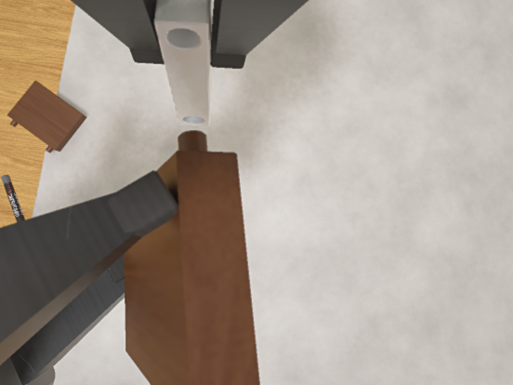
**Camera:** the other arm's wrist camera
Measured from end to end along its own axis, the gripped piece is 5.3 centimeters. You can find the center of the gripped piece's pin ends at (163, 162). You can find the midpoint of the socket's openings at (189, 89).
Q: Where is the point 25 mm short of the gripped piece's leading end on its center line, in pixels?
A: (168, 255)

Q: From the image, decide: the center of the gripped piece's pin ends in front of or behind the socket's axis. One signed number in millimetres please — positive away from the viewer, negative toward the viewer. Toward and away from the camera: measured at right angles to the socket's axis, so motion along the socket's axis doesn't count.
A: 3

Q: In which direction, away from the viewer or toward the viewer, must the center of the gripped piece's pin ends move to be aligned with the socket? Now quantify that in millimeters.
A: 3 mm toward

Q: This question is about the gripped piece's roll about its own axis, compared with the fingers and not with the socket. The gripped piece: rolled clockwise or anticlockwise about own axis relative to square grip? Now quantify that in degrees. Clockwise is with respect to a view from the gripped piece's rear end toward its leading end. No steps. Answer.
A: 22° clockwise

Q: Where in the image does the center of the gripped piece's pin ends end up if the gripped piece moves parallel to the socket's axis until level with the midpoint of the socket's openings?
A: (169, 92)

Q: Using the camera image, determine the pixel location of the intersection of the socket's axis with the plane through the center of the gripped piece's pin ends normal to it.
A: (185, 161)

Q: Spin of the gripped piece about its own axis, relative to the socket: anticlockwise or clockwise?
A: Clockwise

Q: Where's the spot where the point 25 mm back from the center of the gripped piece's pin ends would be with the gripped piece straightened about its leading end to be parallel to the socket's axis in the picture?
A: (156, 256)

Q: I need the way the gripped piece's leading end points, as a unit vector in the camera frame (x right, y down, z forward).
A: [-0.09, -0.97, 0.24]

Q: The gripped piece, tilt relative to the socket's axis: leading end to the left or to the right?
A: Left

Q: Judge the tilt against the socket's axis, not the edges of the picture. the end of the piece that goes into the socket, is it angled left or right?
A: left
